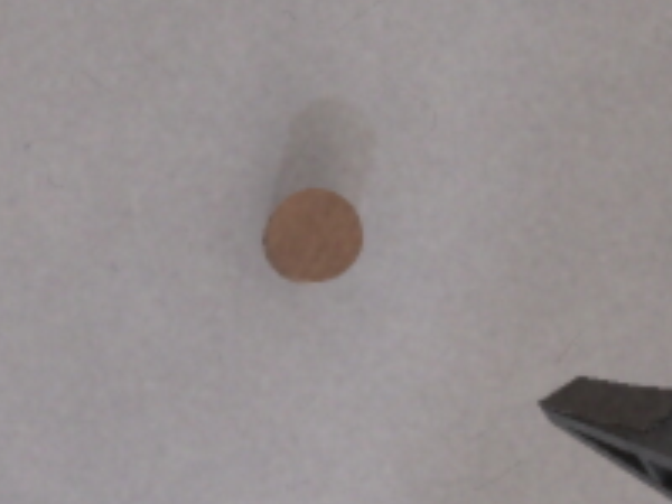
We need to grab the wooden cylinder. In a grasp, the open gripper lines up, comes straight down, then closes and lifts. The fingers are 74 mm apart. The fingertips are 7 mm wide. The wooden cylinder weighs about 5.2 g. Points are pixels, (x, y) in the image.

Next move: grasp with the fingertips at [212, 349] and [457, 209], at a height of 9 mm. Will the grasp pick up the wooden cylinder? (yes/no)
no
